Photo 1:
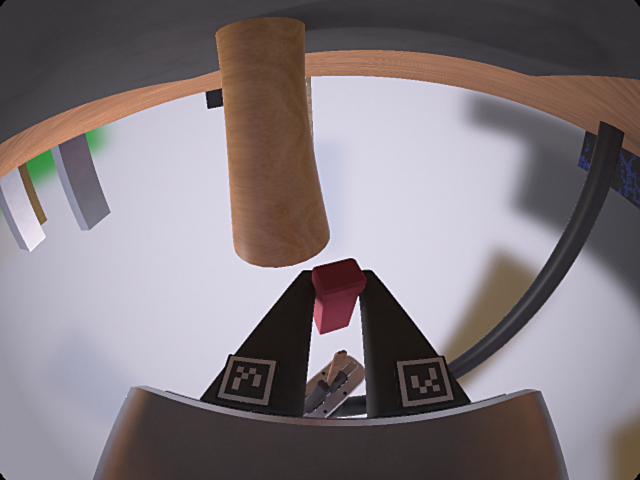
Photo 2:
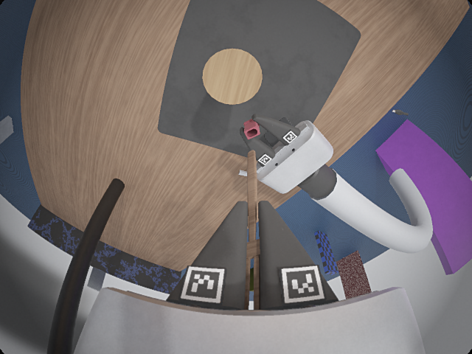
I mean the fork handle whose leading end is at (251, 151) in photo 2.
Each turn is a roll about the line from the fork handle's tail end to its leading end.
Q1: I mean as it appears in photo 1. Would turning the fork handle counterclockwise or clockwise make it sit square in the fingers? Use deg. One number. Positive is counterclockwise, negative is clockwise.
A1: 26

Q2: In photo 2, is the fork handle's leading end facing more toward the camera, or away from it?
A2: away

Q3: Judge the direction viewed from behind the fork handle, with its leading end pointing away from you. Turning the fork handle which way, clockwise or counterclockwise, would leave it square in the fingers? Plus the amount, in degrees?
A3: clockwise, 26°

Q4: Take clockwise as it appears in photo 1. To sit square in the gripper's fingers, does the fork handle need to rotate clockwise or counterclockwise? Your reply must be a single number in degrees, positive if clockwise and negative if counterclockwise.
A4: -26
